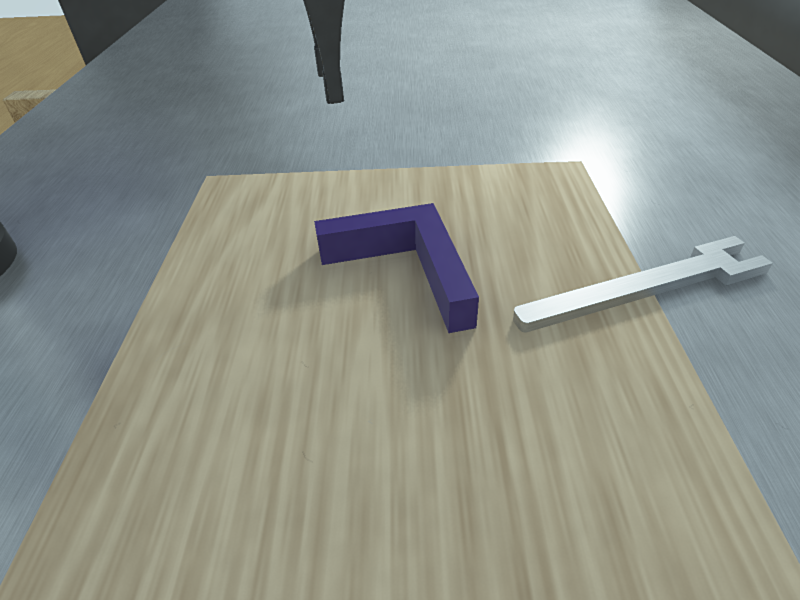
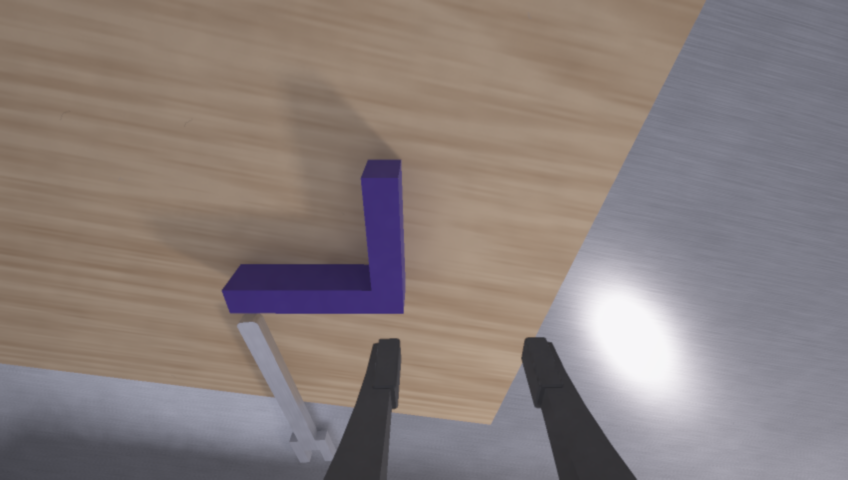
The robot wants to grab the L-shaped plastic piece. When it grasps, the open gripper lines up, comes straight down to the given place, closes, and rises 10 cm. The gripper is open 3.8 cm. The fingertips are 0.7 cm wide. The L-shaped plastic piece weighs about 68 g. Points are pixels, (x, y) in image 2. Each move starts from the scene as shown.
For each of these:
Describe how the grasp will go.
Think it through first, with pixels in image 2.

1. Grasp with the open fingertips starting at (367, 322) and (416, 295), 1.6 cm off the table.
Way in: clear.
The fingers overlap it by 1.0 cm from their tips.
They meet a corner or a slope.
That's too steep for friction to hold.
Answer: It slips out as the fingers close.

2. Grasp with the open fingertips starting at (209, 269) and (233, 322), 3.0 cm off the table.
Way in: clear.
Between the pads: nothing. They close 0.4 cm short of it.
Answer: The fingers miss it, and close on air.

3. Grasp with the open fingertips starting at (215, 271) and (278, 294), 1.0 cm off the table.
Way in: a finger hits the L-shaped plastic piece at (281, 310).
Answer: A finger hits the L-shaped plastic piece on the way in.

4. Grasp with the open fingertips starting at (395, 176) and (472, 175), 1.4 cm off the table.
Way in: a finger hits the L-shaped plastic piece at (381, 193).
Answer: A finger hits the L-shaped plastic piece on the way in.
